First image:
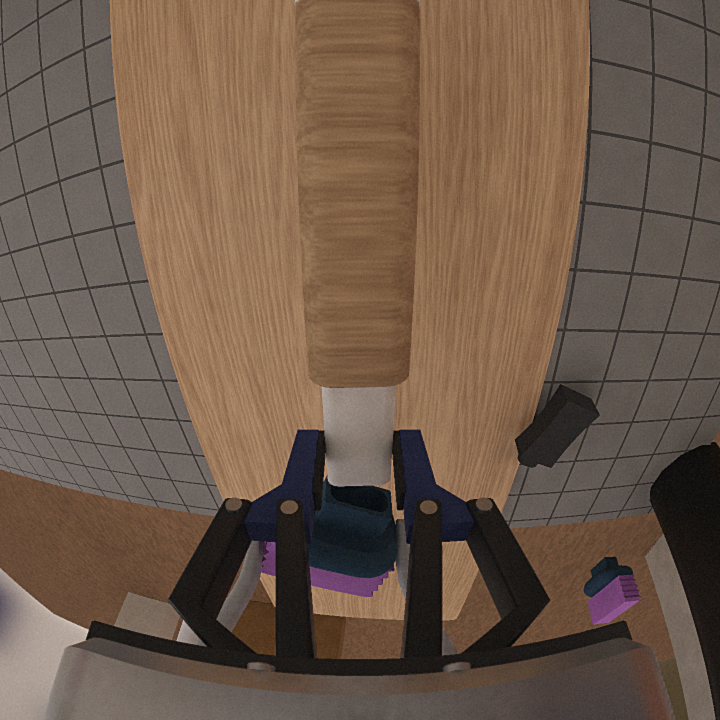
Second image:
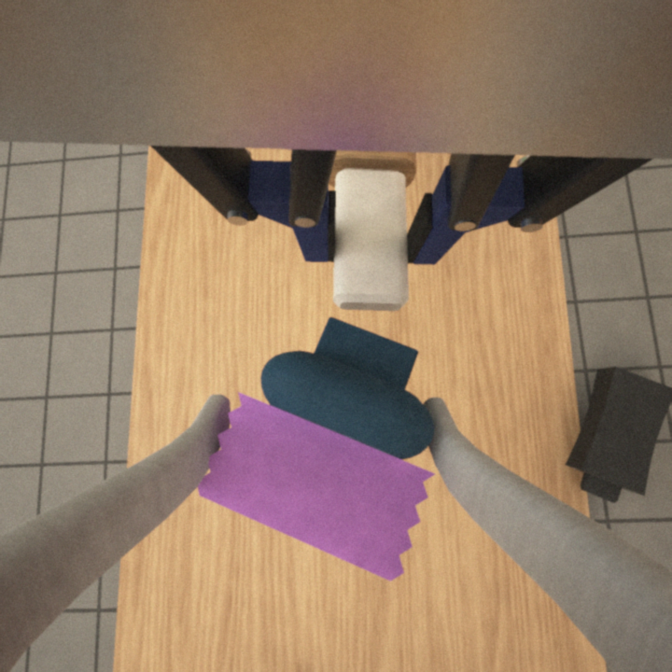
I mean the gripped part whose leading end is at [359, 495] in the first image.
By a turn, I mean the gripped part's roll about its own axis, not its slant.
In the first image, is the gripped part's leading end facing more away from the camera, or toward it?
toward
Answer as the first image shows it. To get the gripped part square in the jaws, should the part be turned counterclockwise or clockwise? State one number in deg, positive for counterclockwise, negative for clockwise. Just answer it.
0
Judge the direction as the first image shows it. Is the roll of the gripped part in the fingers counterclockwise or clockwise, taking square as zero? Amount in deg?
0 deg
